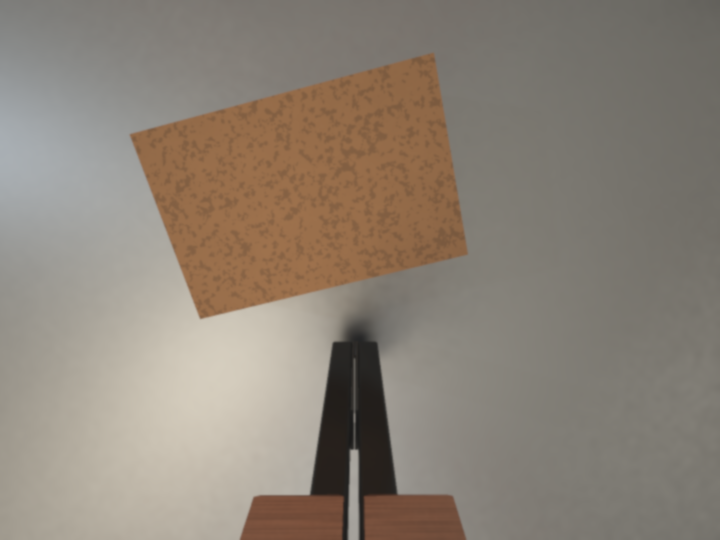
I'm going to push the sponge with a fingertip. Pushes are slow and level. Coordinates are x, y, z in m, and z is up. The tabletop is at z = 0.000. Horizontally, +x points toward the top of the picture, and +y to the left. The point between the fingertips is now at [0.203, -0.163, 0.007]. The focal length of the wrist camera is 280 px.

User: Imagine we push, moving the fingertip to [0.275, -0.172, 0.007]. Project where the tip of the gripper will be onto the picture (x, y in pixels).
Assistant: [378, 180]

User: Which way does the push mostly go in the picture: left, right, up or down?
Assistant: up

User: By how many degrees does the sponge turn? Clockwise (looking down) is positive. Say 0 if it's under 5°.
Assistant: -34
